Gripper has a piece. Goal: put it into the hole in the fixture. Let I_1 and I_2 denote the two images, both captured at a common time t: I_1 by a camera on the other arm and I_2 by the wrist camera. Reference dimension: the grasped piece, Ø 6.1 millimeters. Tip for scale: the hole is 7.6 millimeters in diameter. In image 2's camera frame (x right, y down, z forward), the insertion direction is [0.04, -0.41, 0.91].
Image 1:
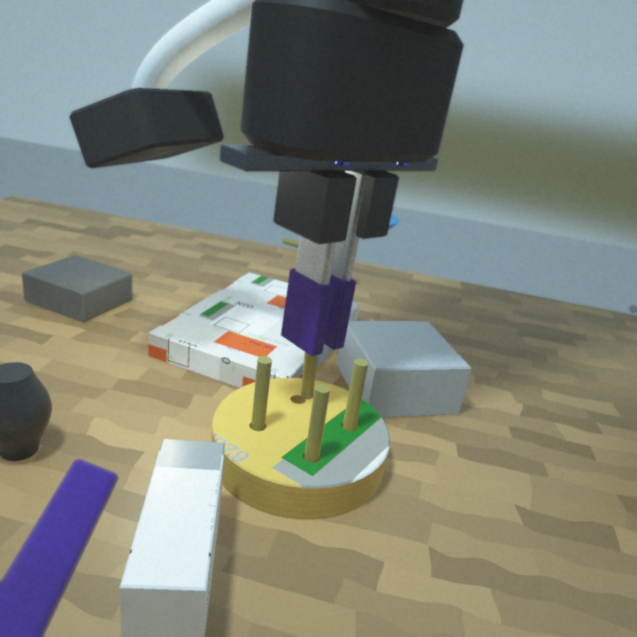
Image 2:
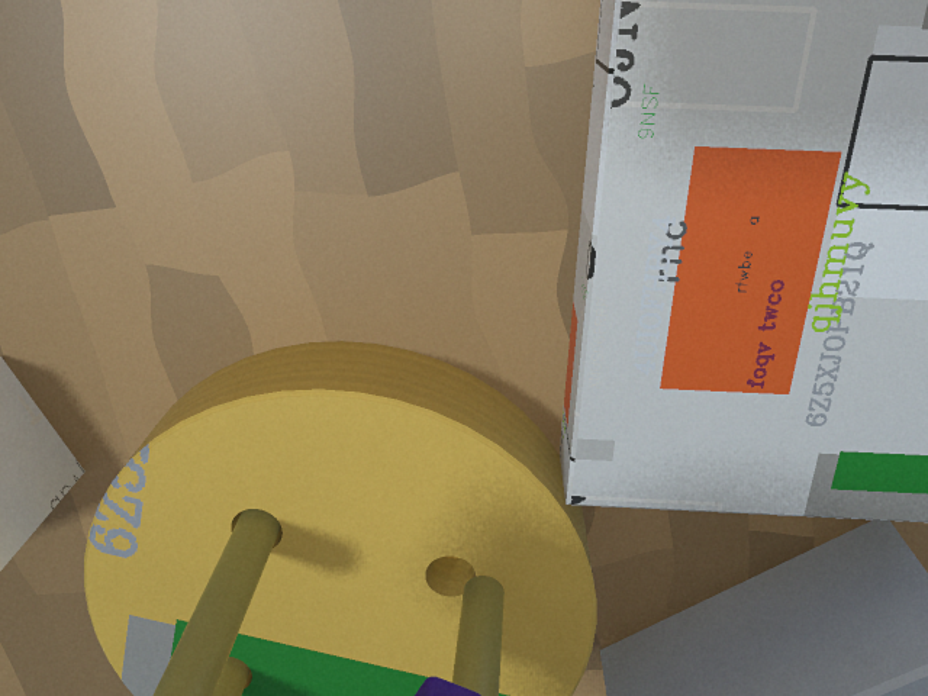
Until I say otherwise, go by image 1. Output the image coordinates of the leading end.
(307, 395)
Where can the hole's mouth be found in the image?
(298, 399)
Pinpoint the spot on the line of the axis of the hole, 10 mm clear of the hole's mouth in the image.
(300, 381)
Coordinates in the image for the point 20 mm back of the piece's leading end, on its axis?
(310, 360)
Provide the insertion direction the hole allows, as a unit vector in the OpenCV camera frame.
[-0.13, 0.90, 0.42]
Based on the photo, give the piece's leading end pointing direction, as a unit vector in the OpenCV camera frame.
[-0.09, 0.89, 0.45]
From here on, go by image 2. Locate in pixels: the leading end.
(483, 592)
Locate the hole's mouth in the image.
(450, 576)
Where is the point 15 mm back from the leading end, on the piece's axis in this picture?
(477, 666)
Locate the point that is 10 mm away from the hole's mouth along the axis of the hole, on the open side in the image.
(446, 624)
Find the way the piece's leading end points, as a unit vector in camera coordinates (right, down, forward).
[0.08, -0.38, 0.92]
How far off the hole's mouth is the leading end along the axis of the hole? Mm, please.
0.3 mm
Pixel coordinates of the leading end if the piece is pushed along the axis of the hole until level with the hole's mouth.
(483, 591)
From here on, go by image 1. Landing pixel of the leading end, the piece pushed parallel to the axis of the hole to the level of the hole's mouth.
(306, 396)
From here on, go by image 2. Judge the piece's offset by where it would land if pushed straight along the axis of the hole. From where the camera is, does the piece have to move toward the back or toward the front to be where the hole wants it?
front
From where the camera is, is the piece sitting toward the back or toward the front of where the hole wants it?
back
